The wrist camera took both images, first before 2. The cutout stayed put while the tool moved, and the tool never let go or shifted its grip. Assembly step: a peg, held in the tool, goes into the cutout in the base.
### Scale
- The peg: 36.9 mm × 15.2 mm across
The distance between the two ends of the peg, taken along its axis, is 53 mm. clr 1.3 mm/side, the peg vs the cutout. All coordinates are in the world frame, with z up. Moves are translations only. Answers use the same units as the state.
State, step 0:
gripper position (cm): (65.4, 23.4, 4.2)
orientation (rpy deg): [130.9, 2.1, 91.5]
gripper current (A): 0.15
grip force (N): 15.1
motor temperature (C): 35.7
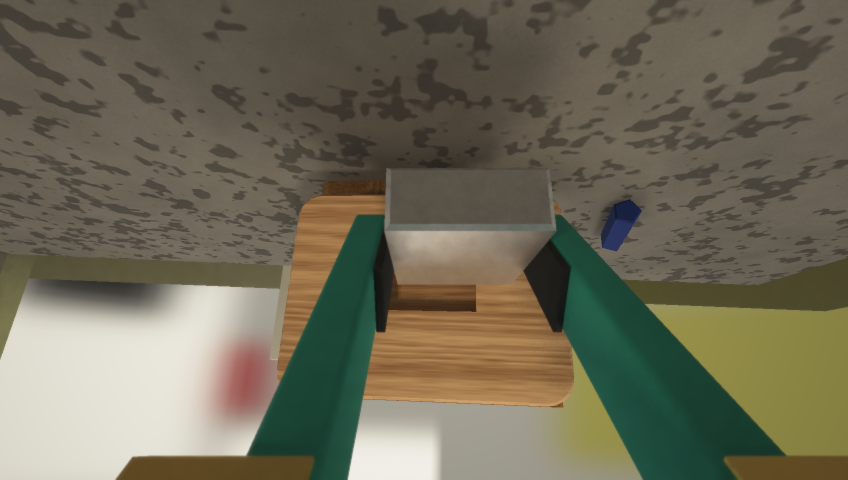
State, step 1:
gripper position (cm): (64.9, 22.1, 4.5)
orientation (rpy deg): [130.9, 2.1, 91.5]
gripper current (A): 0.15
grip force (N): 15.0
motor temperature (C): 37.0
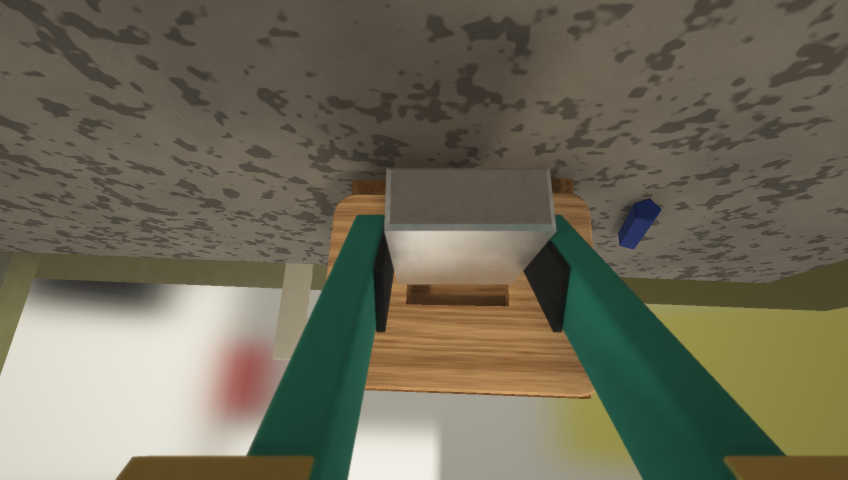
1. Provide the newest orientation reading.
[130.9, 2.1, 91.5]
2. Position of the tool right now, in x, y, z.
(64.9, 22.1, 4.5)
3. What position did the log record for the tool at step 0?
(65.4, 23.4, 4.2)
